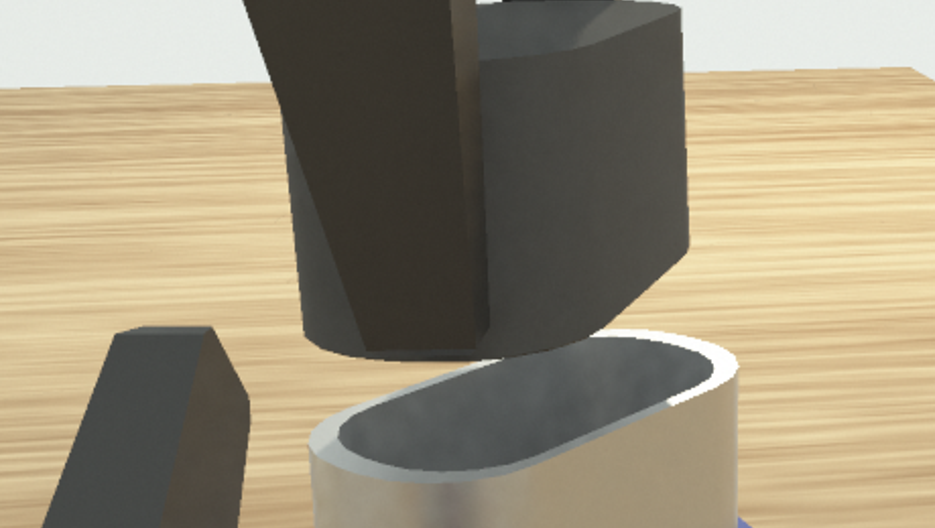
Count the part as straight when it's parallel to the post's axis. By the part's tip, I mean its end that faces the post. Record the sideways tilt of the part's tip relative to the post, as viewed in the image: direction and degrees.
Right, 2°

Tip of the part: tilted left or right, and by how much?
Right by 2°

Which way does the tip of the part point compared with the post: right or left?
Right

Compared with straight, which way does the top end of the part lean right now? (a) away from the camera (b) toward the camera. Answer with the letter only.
a

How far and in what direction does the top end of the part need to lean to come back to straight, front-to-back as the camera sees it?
2° toward the camera

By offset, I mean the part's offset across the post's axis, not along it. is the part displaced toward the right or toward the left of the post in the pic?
toward the left

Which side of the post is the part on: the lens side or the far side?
the far side
